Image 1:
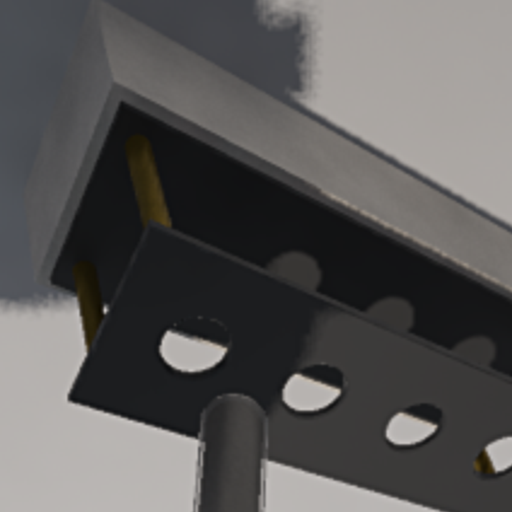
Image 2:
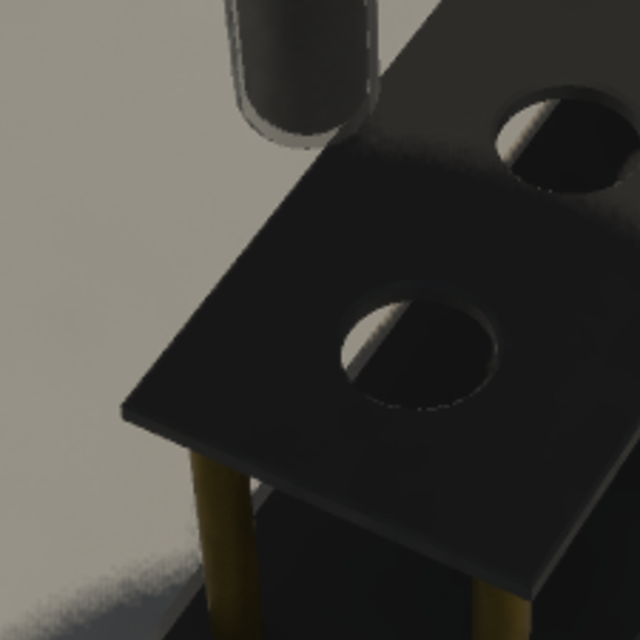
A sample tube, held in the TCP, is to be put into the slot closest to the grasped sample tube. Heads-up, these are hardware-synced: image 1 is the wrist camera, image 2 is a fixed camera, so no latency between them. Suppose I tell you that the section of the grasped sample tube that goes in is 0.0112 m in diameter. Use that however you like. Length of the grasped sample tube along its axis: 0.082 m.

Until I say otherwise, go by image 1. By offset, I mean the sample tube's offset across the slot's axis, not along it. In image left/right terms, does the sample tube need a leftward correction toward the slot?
Yes
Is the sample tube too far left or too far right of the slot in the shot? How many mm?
Right, 3.6 mm
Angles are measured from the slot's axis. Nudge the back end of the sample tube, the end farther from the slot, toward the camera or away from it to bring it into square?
Away from it
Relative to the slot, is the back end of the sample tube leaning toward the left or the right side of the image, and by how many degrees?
Toward the left side, 14 degrees
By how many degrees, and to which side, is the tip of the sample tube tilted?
14° to the right
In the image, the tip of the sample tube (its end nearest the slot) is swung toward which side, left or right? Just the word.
right
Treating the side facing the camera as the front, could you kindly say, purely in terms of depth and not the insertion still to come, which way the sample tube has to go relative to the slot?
Toward the back
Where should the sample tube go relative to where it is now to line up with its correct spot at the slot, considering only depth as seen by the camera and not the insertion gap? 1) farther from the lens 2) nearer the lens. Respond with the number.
1
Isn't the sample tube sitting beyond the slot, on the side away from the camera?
No
